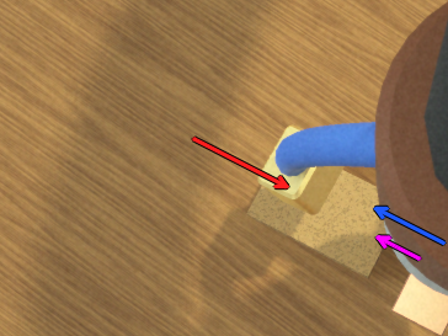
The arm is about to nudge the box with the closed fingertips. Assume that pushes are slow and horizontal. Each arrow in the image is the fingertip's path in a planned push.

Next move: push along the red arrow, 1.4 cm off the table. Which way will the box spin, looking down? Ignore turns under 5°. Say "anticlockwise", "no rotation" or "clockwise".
no rotation
